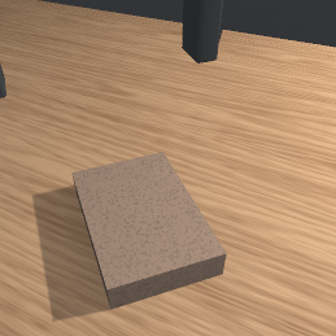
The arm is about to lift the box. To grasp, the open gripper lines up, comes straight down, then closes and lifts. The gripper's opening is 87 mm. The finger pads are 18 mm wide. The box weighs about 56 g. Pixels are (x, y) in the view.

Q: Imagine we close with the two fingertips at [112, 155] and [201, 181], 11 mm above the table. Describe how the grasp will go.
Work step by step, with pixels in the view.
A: Way in: clear.
The fingers overlap it by 13 mm from their tips.
They meet a corner or a slope.
That's too steep for friction to hold.
Answer: It slips out as the fingers close.
